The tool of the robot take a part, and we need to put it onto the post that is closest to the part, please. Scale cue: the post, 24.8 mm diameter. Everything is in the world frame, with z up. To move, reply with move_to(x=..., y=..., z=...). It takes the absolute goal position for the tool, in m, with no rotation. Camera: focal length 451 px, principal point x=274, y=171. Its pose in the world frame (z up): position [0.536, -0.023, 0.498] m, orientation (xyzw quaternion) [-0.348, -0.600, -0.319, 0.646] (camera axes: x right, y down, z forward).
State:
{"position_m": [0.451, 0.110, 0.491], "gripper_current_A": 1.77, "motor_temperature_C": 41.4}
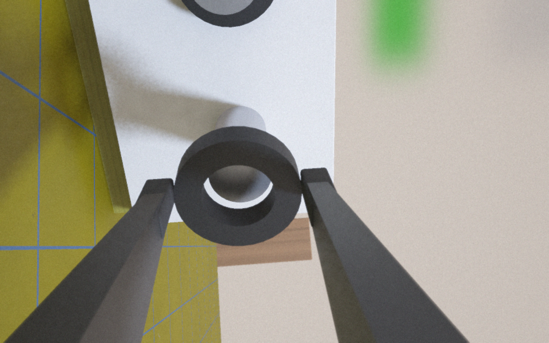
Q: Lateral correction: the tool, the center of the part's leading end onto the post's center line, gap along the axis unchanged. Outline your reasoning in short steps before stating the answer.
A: Now at [0.451, 0.110, 0.491]
Move by [0.002, 0.003, 0.000]
x: 0.451 + 0.002 = 0.453
y: 0.110 + 0.003 = 0.113
z: 0.491 + 0.000 = 0.491
Final answer: move_to(x=0.453, y=0.113, z=0.491)

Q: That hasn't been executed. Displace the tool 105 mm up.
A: move_to(x=0.451, y=0.110, z=0.596)
